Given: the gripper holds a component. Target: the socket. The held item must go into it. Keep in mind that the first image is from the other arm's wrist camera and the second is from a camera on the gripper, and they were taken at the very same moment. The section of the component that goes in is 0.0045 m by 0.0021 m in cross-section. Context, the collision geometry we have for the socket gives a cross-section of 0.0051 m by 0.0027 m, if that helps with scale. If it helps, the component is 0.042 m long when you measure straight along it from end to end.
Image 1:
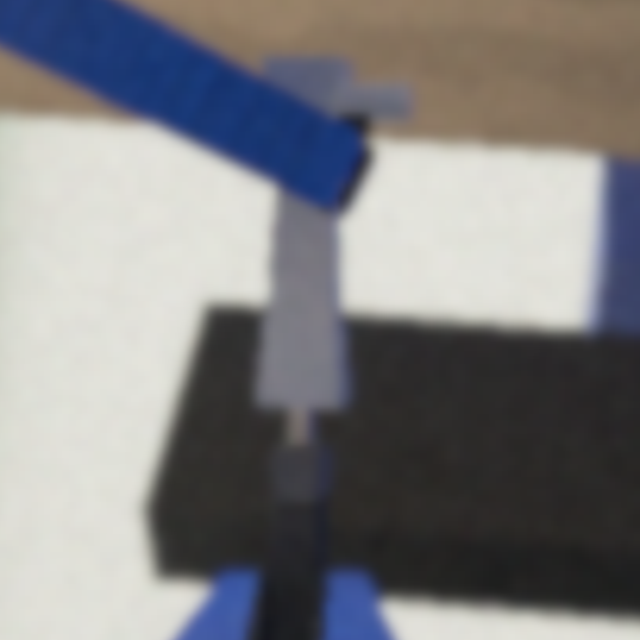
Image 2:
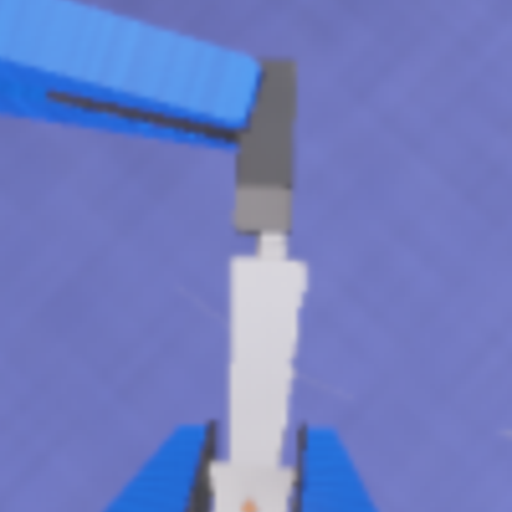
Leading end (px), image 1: [302, 442]
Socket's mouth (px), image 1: [301, 446]
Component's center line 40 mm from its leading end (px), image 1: [308, 81]
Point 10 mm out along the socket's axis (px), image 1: [303, 355]
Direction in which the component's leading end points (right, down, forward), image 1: [-0.02, 1.00, 0.02]
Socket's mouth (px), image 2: [263, 232]
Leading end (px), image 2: [272, 233]
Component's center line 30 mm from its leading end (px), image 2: [255, 459]
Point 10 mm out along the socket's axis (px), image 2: [260, 305]
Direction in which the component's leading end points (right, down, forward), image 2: [0.07, -0.97, 0.23]
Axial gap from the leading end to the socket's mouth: 0.2 mm
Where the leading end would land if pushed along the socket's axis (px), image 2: [273, 232]
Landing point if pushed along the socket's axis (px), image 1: [302, 445]
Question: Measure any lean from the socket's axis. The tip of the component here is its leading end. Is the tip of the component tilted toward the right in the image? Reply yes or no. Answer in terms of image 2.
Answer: yes
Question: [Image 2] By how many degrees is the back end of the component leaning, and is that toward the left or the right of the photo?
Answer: 2°, toward the left.
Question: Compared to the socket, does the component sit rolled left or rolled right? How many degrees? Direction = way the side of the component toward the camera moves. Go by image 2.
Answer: Hard to tell from this view: probably between 32 degrees left and 5 degrees right. I'd look again from closer, or from another side.
